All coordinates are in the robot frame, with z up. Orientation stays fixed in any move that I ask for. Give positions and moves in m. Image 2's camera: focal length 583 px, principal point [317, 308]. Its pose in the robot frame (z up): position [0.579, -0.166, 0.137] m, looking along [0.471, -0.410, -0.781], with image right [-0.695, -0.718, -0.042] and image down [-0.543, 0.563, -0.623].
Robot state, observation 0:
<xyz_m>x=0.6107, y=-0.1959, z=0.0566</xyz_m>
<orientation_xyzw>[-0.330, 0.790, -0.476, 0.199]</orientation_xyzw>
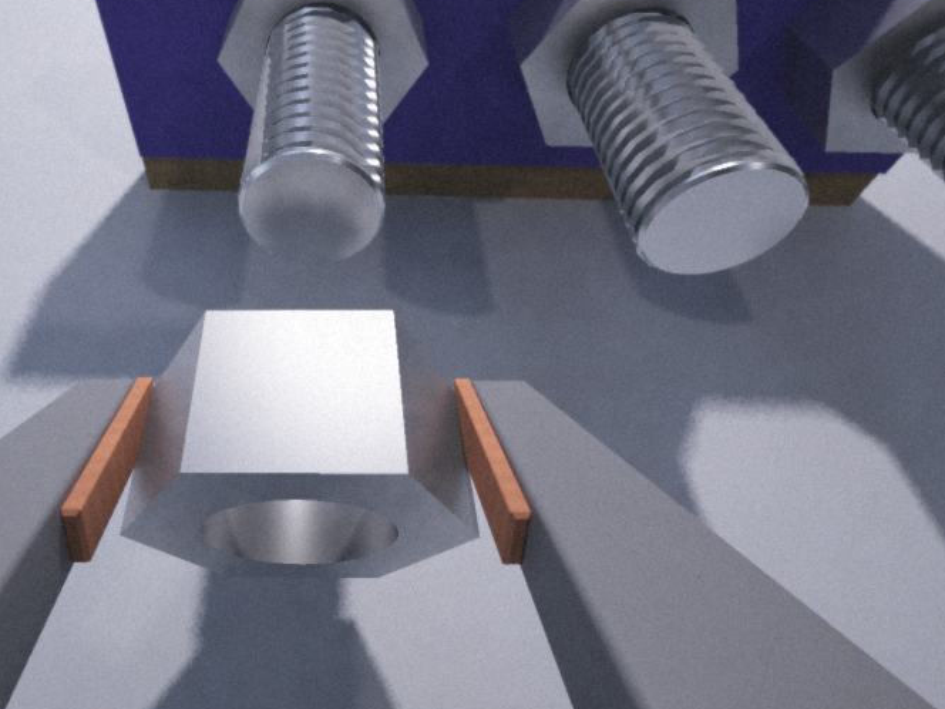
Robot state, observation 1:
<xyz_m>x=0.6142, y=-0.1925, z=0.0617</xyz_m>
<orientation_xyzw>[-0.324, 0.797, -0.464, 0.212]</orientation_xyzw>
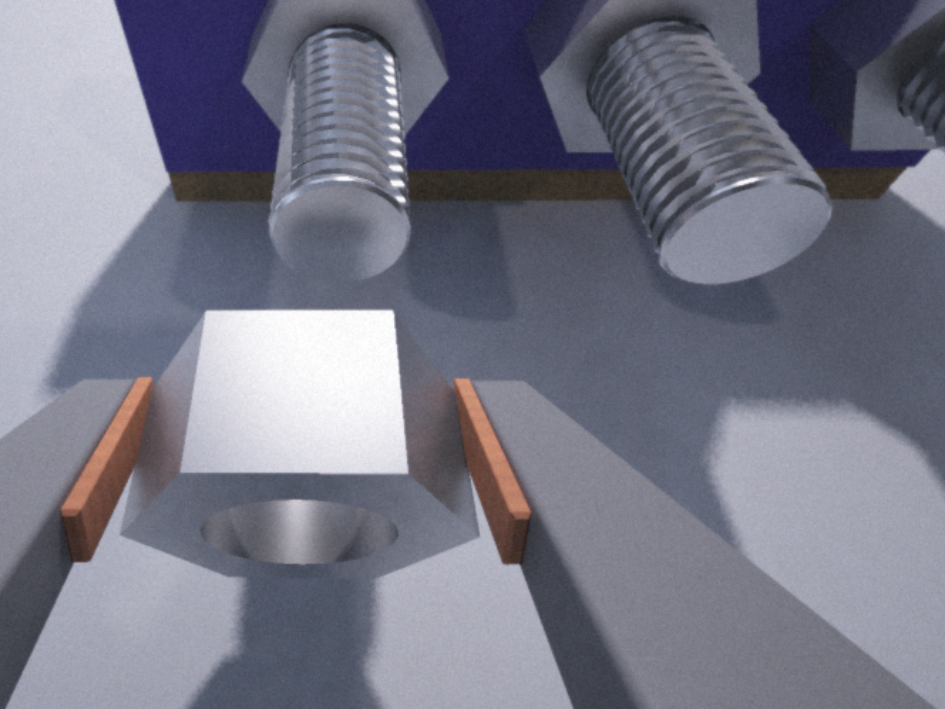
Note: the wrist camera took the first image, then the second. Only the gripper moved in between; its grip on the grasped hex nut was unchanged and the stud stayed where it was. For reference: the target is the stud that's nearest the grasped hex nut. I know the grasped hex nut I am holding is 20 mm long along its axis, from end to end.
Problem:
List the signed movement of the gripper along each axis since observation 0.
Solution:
x=0.0035, y=0.0034, z=0.0051
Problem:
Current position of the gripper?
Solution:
x=0.6142, y=-0.1925, z=0.0617
